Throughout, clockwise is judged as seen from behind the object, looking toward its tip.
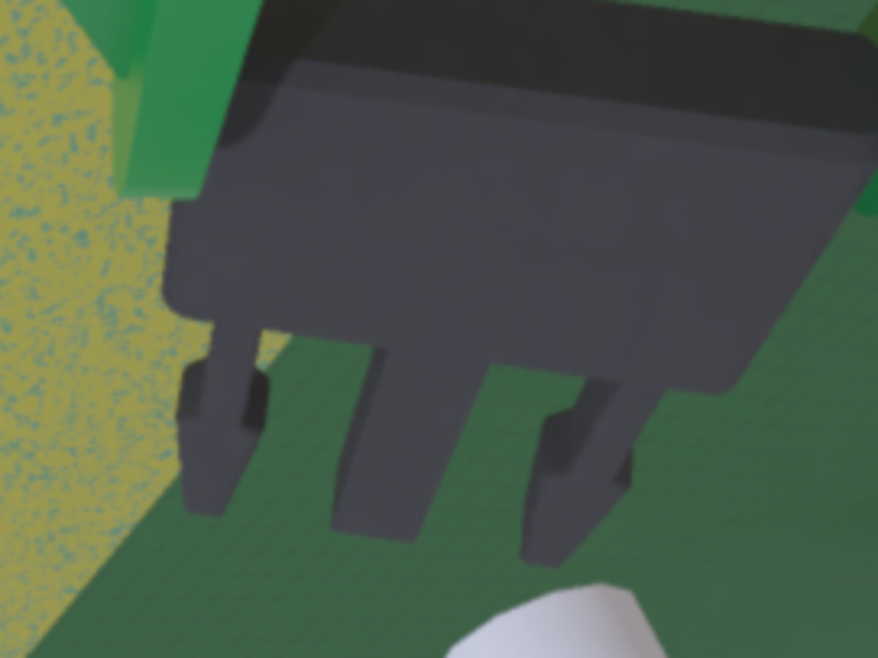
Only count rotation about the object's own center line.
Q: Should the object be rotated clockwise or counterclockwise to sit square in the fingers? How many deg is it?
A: Counterclockwise, 10°
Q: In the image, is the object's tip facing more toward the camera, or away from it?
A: Away
